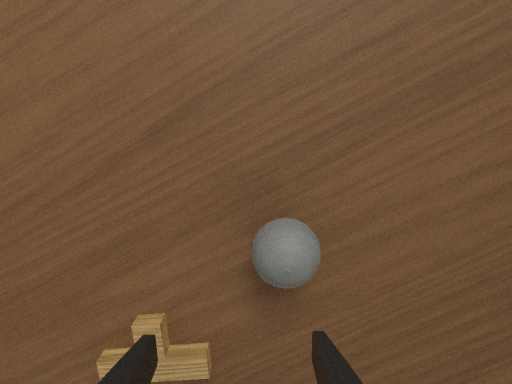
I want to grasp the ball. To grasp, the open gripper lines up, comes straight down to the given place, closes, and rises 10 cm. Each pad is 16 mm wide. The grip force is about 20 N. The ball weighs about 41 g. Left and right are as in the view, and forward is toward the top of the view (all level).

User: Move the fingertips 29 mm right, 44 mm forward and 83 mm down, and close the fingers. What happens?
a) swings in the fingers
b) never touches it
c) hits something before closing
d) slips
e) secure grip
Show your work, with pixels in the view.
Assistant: Open fingertips: [234, 200] and [332, 198]
Their height above the table: 34 mm
Way in: clear.
Between the pads: nothing. They close 10 mm to the side of it.
Answer: b

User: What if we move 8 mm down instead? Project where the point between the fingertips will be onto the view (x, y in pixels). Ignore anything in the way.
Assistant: [235, 332]

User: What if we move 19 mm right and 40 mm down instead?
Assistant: [272, 294]
